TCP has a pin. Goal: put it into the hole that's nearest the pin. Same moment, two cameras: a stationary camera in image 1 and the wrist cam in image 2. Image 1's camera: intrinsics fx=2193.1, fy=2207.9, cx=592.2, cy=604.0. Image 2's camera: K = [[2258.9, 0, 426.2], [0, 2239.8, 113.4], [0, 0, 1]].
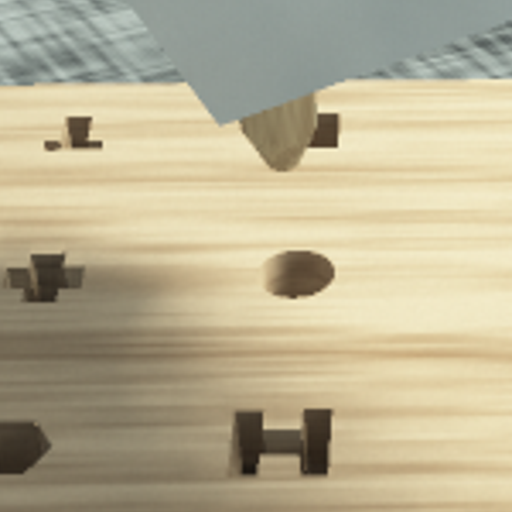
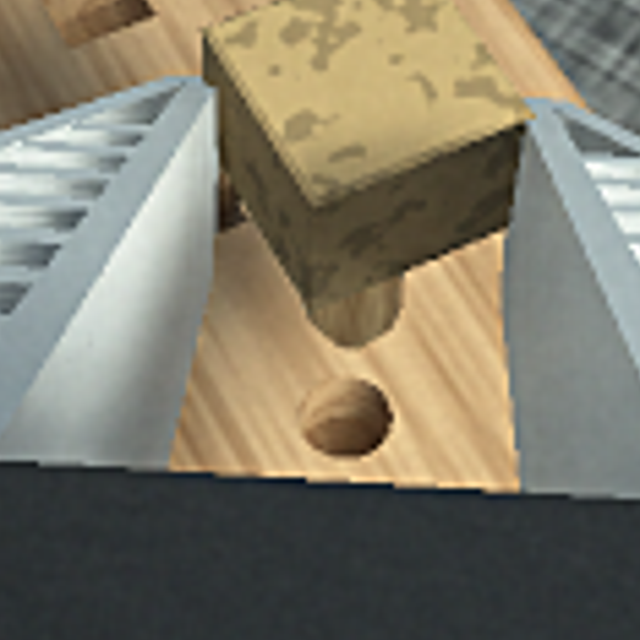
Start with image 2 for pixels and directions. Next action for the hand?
It's lined up and straight, so push it straight in.
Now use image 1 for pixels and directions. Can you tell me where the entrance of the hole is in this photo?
(295, 273)
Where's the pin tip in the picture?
(283, 161)
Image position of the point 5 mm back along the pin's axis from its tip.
(279, 121)
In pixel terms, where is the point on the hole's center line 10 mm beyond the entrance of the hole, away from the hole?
(287, 198)
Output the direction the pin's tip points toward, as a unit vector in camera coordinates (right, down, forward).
[-0.01, 0.69, 0.72]
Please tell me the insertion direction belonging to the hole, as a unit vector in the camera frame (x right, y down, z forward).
[-0.01, 0.69, 0.72]
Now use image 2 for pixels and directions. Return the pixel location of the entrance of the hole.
(345, 417)
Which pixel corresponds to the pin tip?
(351, 332)
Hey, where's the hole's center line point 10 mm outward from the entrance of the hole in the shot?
(349, 361)
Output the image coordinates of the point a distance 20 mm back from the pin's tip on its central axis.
(358, 201)
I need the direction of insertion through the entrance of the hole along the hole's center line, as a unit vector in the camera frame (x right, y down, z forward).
[-0.06, 0.60, 0.80]
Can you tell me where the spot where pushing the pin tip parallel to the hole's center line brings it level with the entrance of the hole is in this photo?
(345, 416)
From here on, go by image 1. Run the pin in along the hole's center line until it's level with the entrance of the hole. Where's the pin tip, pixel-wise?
(295, 273)
